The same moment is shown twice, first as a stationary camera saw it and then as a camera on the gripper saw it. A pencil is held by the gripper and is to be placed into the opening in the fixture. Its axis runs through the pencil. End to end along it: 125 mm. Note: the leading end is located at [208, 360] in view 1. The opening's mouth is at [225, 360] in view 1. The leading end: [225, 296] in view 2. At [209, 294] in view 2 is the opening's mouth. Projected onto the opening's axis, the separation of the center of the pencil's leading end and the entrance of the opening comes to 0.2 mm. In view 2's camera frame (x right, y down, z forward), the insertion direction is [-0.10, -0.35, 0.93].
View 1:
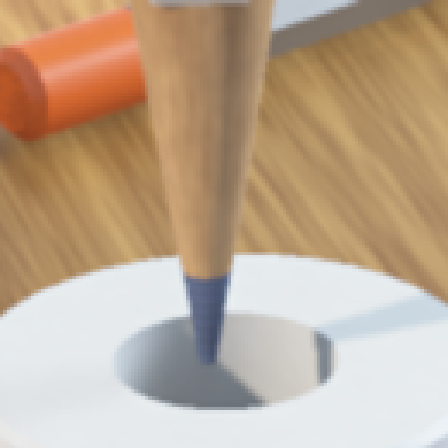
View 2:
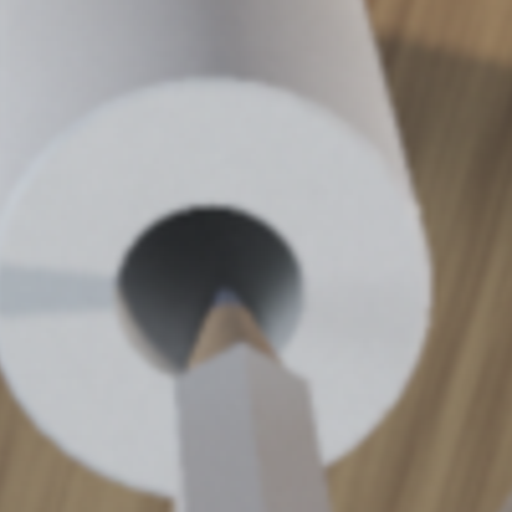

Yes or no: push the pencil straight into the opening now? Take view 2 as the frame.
Yes. It's lined up and straight, so guide it straight in.
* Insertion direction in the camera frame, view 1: [0.04, 0.84, 0.54]
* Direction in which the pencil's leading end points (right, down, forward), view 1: [0.05, 0.84, 0.54]
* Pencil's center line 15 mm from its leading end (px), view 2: [238, 403]
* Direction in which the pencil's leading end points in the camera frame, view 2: [-0.10, -0.35, 0.93]
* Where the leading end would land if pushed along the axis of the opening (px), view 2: [225, 295]
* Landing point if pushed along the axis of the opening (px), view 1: [208, 364]
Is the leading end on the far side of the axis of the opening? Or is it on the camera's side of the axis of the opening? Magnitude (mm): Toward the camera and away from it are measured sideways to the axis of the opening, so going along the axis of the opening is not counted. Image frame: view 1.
Camera's side, 0.3 mm
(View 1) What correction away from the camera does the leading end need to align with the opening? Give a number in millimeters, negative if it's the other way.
0.3
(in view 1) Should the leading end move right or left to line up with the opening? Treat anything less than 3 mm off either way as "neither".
neither
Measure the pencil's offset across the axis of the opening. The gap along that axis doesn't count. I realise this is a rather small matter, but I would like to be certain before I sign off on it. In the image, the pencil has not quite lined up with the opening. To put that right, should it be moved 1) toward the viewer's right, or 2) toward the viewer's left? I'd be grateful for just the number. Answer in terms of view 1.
1
